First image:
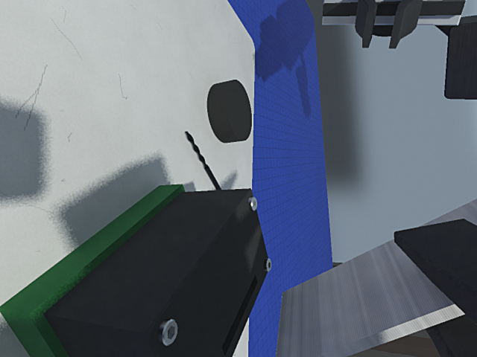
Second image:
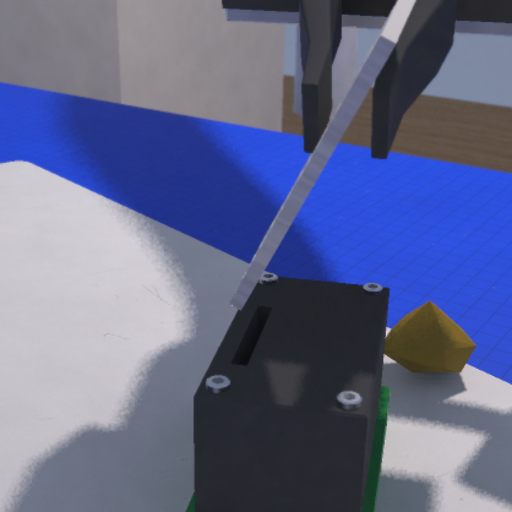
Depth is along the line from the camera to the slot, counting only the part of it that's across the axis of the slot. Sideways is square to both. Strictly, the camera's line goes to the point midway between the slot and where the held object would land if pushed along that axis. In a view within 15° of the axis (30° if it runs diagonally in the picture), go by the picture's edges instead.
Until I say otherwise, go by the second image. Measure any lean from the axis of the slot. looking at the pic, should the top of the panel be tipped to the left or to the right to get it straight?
left
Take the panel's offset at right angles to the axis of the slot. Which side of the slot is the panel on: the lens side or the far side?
the far side
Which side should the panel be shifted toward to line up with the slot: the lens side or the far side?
the lens side
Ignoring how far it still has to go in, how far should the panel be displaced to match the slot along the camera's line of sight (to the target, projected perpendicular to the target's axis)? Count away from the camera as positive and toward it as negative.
-5.8 mm
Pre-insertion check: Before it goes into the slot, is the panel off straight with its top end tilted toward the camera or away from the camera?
Its top end is tilted 17.7° toward the camera.
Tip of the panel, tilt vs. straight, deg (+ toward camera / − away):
-17.7°
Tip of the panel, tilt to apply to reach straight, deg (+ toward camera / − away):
17.7°
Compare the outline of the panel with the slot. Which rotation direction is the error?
Clockwise
